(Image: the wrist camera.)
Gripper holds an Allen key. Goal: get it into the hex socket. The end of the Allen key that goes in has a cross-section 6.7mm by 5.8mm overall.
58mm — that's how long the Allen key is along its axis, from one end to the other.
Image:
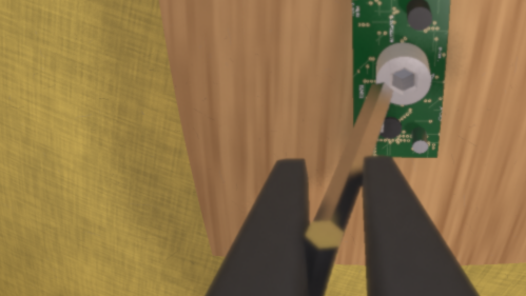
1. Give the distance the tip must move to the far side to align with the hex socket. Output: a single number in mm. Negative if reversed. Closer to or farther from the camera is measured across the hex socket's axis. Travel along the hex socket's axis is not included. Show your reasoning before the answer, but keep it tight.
Tip at (381,92), hex socket at (403,81)
Gap along the axis ≈ 7.7 mm
Pushed straight in, it lands at (381,78)
Its miss has a component of 4.2 px to the near side
Scale that way ≈ 3.22 px/mm
Offset = 4.2 / 3.22 = 1.3 mm
=> 1.3

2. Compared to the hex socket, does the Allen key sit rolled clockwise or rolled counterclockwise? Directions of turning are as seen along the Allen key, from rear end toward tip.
clockwise

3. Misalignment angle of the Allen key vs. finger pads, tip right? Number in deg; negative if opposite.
16

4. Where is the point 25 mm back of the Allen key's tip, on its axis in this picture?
(360,147)

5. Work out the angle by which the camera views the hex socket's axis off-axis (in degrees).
29

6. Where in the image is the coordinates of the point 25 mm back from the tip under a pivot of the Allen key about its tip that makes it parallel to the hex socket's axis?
(381,149)
